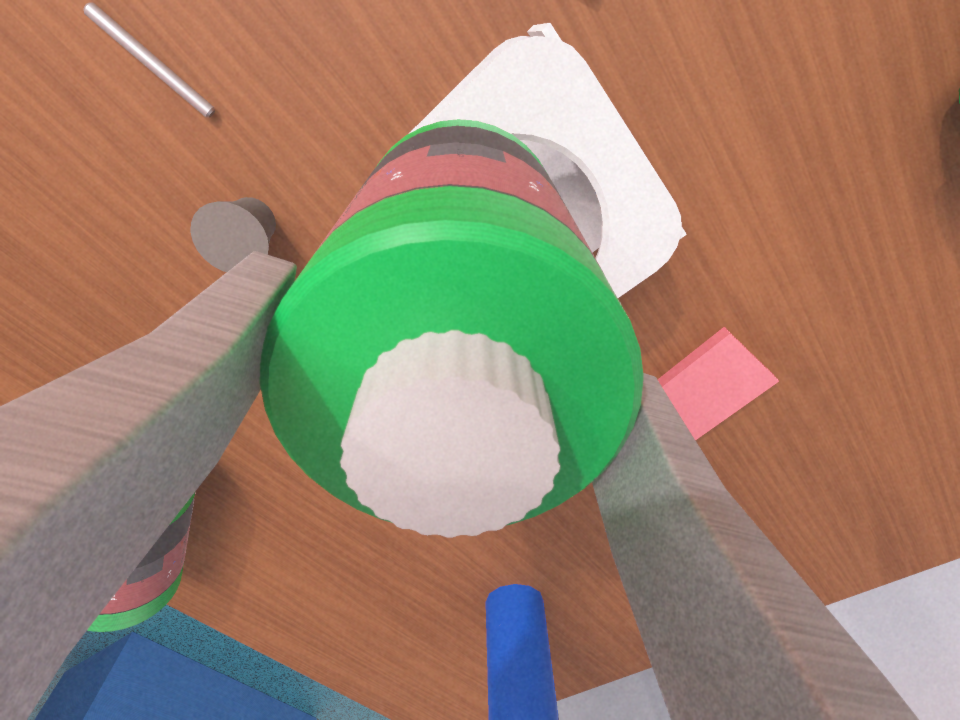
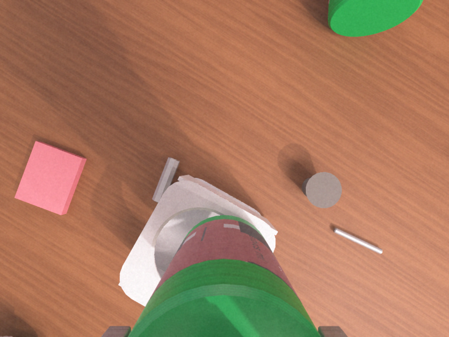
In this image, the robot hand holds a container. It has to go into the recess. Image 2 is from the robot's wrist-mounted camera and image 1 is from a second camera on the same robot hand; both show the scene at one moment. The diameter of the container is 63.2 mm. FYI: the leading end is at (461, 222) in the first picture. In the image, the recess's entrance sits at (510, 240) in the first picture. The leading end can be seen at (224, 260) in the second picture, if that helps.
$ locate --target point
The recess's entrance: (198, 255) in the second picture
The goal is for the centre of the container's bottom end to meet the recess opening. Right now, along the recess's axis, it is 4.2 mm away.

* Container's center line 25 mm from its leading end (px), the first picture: (460, 249)
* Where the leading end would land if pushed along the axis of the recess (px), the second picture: (224, 257)
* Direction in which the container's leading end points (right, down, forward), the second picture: [0.00, 0.00, 1.00]
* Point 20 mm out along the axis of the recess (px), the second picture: (195, 267)
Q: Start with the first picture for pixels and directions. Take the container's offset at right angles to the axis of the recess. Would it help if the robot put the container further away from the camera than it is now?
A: Yes
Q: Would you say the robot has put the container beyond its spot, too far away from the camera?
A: No
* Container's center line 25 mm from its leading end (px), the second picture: (224, 276)
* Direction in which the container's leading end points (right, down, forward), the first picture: [-0.02, -0.54, 0.84]
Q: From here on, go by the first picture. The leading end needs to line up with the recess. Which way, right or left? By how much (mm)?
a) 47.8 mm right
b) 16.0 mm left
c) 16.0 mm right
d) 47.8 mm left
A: c
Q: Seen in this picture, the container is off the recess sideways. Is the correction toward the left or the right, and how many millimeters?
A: Toward the right, 16.0 mm
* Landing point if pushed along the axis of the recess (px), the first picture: (461, 219)
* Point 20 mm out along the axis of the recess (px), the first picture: (514, 262)
